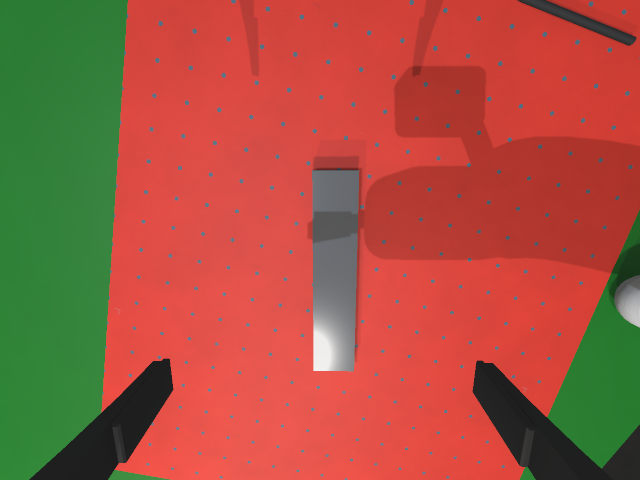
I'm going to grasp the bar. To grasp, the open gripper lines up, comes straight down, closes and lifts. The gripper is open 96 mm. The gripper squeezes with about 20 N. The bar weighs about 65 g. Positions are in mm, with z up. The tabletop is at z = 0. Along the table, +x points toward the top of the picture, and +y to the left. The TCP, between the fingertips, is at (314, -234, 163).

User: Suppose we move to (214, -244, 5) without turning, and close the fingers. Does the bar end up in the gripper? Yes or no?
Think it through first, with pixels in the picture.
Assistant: Open fingertips: (277, 360) and (390, 361)
Their height above the table: 5 mm
Way in: clear.
The fingers overlap it by 8 mm from their tips.
Width at the pads: 33 mm
Once gripped, the pads press on it head-on.
Weight: about 65 g
Center of mass: (334, 275), 78 mm horizontally from the middle of where it's gripped
The pads can hold that.
Answer: Yes

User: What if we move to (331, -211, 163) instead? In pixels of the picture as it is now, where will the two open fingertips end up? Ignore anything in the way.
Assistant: (91, 325) and (403, 327)

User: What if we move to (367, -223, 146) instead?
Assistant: (146, 201) and (434, 202)

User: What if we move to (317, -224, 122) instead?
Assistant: (189, 308) and (407, 310)

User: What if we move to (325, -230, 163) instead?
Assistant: (154, 345) and (462, 347)

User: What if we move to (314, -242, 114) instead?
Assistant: (235, 307) and (443, 308)

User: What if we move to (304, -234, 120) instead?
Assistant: (216, 332) and (429, 334)

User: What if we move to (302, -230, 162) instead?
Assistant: (165, 404) and (455, 406)
